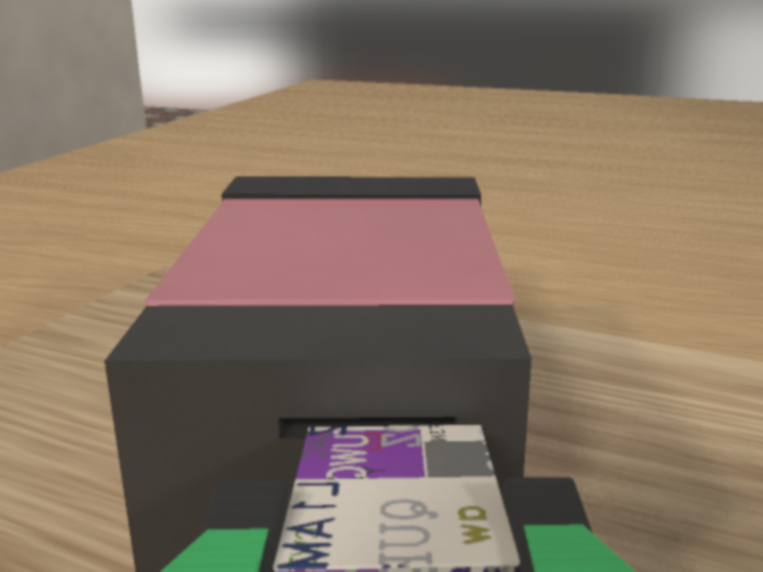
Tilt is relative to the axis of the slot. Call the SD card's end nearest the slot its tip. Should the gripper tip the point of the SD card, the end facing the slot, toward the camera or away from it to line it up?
Toward the camera
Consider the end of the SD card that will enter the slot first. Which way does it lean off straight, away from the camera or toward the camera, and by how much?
Away from the camera, 10°
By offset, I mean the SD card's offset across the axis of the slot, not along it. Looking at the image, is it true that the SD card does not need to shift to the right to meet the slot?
Yes
